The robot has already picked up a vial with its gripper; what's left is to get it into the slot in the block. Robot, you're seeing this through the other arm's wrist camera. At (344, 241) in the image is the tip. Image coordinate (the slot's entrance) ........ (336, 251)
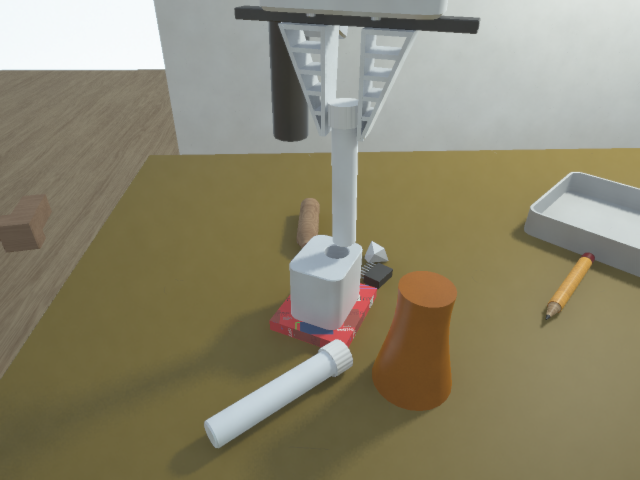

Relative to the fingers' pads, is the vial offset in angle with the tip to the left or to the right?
Right
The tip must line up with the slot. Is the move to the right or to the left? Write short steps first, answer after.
Tip at (344, 241), slot at (336, 251)
Gap along the axis ≈ 9.2 mm
Pushed straight in, it lands at (343, 252)
Its miss has a component of 7.0 px to the right
Scale that way ≈ 1.43 px/mm
Offset = 7.0 / 1.43 = 4.9 mm
So: Left
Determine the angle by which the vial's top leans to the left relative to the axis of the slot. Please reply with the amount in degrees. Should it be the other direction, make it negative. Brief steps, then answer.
Tip at (344, 241)
50 mm back along its center line: (344, 174)
If it were straight, that would be at (347, 174)
The difference has a component of 2.8 px to the left
At about 1.59 px/mm, that's 2.8 / 1.59 = 1.8 mm
Its top leans asin(1.8 / 50) = 2° that way, so its tip points to the right
So: +2
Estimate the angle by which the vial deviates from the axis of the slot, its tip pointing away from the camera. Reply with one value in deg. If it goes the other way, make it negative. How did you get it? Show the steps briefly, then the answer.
If it were straight, the vial would be seen about 57° from end-on
It's seen about 58° from end-on
Its top leans 58 - 57 = 1° further from the camera, so its tip points nearer to the camera
So: -1
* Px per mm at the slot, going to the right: 1.4
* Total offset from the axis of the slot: 5.1 mm
